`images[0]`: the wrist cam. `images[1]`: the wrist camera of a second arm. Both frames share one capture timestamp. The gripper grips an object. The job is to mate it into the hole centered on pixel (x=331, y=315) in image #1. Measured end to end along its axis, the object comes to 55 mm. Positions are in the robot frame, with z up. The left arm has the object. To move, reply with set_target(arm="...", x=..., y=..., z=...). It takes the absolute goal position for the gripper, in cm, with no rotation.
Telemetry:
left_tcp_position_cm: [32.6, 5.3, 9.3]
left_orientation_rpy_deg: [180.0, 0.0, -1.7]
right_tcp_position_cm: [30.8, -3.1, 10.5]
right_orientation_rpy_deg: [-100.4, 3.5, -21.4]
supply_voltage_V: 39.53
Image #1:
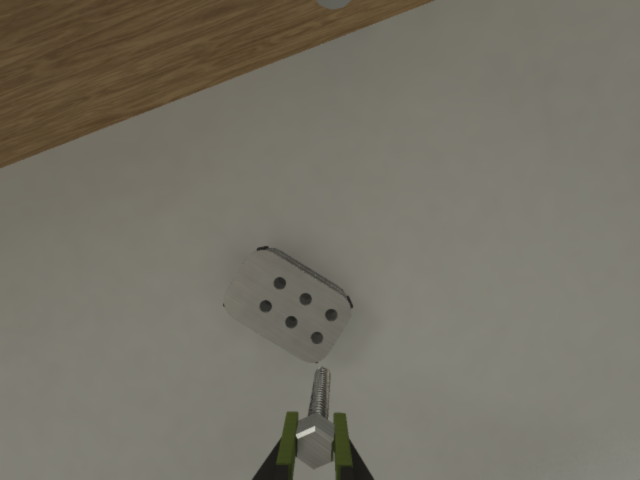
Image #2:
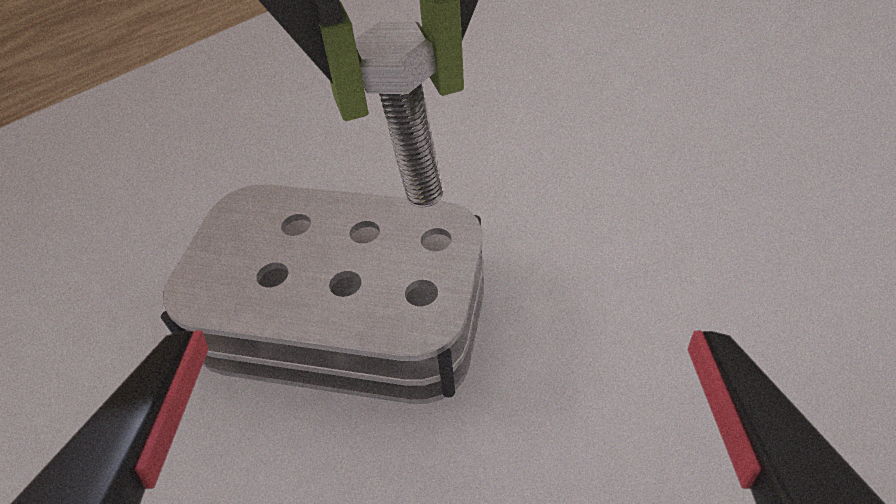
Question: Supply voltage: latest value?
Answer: 39.53 V
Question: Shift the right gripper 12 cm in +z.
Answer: set_target(arm="right", x=30.8, y=-3.1, z=22.5)
